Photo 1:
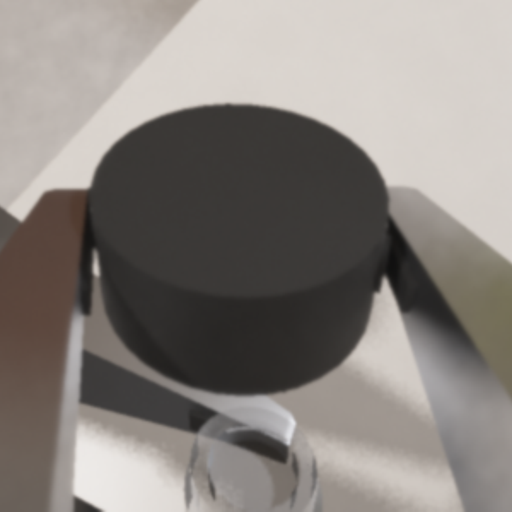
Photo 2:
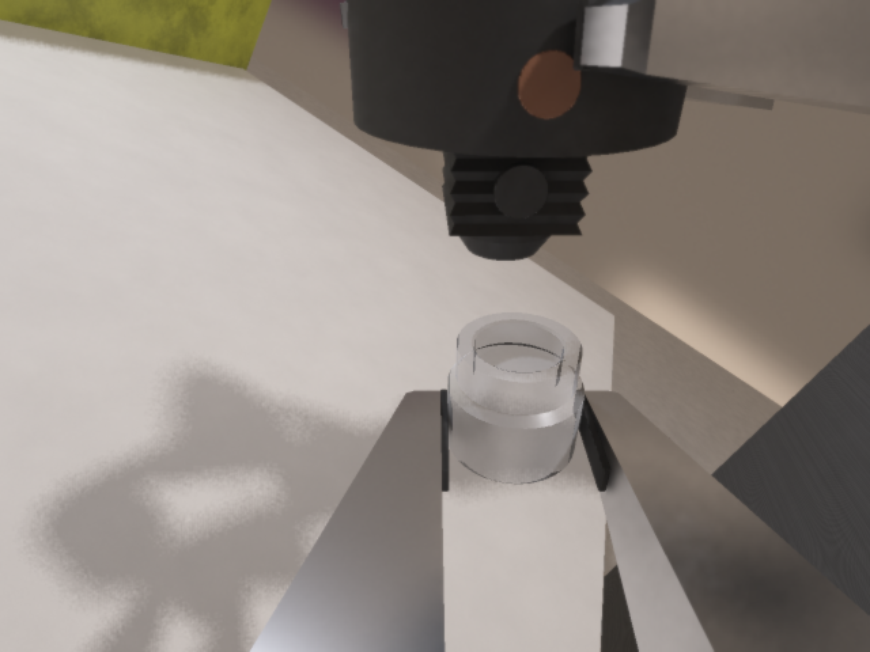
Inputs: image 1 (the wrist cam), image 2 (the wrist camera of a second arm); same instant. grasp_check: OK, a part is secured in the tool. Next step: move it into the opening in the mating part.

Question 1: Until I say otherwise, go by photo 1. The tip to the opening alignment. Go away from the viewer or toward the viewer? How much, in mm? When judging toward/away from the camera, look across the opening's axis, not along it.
Toward, 6.5 mm
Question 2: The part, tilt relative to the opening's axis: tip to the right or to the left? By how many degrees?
Left, 1°
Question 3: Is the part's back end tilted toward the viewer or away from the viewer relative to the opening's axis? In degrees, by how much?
Toward, 1°
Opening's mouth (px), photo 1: (252, 462)
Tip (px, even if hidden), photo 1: (231, 352)
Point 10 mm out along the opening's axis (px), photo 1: (253, 429)
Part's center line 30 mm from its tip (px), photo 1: (234, 223)
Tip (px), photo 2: (501, 246)
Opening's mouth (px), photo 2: (518, 344)
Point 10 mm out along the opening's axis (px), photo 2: (523, 295)
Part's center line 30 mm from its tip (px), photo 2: (518, 21)
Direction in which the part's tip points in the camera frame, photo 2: [-0.01, 0.86, 0.51]
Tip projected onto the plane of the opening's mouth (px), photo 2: (493, 362)
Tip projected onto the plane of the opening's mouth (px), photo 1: (231, 428)
